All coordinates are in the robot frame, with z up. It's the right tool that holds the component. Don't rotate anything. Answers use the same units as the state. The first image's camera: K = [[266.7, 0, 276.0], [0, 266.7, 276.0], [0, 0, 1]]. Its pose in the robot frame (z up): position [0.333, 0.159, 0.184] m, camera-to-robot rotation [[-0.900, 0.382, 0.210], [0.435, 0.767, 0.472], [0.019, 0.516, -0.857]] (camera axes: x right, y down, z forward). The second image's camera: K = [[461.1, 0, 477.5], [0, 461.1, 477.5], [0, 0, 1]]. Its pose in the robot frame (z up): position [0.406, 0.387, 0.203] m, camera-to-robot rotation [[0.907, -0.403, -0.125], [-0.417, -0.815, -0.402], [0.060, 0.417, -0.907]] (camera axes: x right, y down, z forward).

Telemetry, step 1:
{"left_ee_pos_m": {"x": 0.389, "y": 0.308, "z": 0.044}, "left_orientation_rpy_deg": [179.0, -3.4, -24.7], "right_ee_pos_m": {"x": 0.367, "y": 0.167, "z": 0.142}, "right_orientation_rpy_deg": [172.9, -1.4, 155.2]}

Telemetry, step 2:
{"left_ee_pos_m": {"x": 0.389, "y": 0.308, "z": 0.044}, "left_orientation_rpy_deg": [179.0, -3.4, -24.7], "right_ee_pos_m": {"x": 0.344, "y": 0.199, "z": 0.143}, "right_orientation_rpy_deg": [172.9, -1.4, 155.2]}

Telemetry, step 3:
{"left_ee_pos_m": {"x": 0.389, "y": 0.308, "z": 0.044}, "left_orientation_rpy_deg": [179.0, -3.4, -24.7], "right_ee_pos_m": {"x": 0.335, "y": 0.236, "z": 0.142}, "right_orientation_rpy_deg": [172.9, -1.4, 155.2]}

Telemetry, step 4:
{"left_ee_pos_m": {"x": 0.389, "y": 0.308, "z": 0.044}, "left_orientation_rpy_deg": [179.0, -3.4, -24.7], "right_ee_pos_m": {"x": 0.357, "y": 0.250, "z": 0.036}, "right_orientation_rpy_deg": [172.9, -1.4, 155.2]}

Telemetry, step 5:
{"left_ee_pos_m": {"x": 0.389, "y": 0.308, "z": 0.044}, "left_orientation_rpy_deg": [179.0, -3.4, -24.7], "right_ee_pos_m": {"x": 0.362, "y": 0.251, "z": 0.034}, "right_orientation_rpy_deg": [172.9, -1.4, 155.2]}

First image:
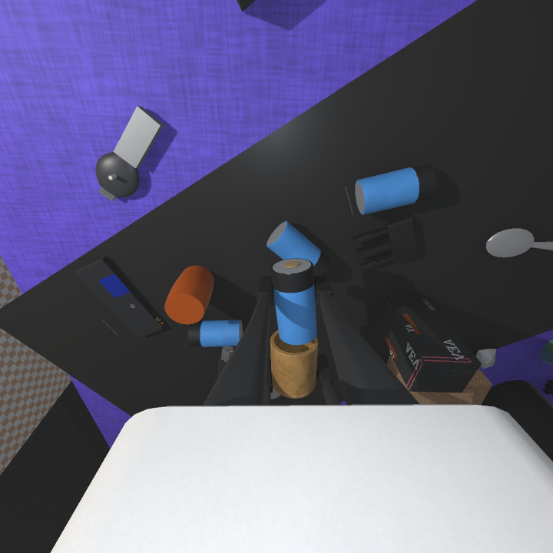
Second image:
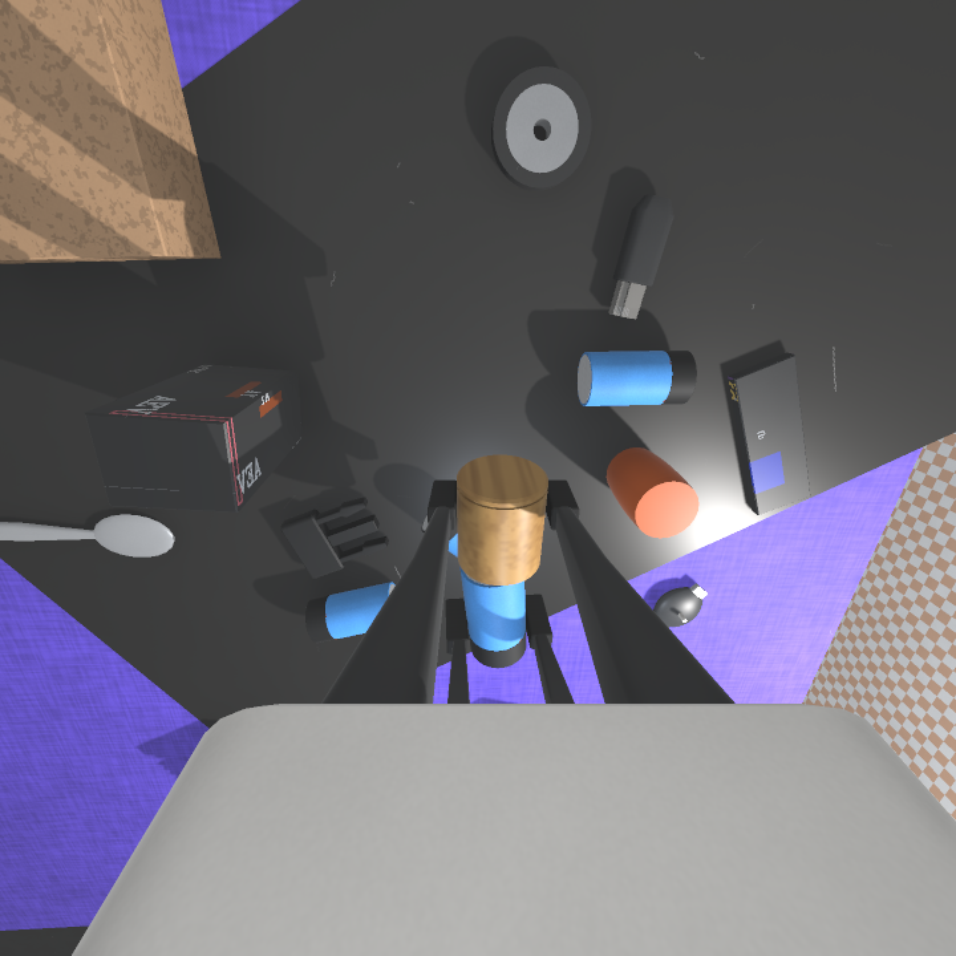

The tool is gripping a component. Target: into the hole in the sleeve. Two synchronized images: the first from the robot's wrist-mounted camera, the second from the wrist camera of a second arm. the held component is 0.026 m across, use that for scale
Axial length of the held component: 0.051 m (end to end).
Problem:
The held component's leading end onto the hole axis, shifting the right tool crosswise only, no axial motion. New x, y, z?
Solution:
{"x": 0.364, "y": 0.250, "z": 0.035}
